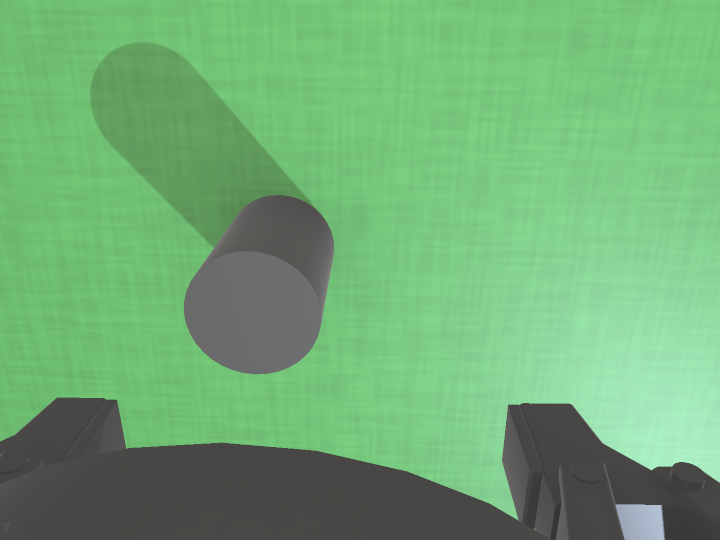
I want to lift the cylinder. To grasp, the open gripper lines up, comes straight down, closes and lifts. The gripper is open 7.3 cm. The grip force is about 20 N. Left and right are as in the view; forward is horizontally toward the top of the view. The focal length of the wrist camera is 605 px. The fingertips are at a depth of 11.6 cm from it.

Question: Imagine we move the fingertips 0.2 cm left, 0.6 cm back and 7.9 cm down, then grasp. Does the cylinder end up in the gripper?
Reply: No.

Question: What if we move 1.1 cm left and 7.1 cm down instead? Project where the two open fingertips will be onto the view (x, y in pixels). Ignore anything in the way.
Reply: (177, 279) and (420, 280)
